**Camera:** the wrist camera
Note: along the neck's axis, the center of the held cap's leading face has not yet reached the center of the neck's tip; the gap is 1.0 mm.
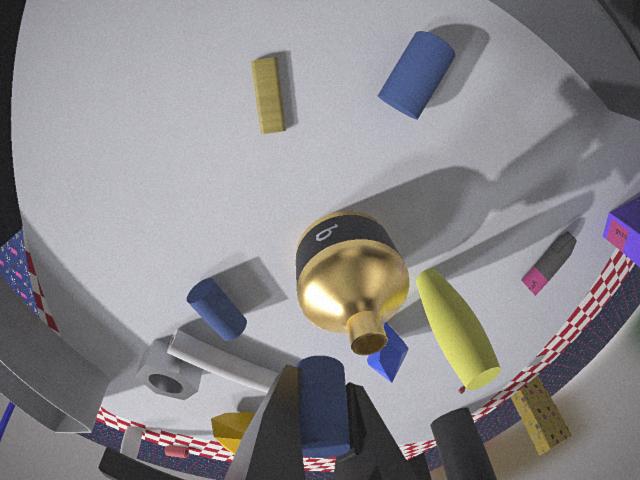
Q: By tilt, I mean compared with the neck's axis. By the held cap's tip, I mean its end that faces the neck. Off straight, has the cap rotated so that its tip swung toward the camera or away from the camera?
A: Away from the camera

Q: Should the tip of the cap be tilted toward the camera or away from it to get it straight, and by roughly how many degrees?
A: Toward the camera, 5°

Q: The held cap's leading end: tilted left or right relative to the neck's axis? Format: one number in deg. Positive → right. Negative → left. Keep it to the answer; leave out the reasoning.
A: 5

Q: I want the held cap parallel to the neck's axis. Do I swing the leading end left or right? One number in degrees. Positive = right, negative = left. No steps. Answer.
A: -5

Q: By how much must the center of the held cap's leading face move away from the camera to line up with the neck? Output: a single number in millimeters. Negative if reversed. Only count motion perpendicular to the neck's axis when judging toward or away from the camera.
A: -7.6

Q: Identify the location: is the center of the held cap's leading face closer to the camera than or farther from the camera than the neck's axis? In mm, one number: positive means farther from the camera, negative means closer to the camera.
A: 7.6

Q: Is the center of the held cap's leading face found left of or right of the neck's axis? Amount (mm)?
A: left, 17.6 mm

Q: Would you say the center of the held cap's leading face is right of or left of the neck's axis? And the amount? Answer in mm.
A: left, 17.6 mm
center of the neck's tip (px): (369, 344)
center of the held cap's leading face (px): (319, 369)
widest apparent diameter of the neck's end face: 37 px
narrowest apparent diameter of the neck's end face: 21 px
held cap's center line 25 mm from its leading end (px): (319, 436)
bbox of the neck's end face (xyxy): [351, 332, 387, 355]
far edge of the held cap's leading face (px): (323, 382)
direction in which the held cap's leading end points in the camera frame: [0.00, -0.46, 0.89]
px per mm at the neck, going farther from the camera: 1.8
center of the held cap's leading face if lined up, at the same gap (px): (370, 347)
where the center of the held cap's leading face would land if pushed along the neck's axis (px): (319, 367)
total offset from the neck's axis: 19.1 mm
